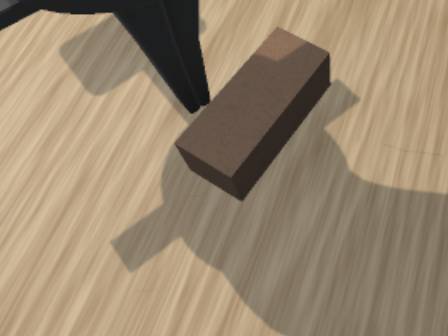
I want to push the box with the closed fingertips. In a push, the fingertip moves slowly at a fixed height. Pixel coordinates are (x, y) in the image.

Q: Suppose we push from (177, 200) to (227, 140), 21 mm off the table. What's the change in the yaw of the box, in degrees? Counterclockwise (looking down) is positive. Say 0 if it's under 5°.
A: 0
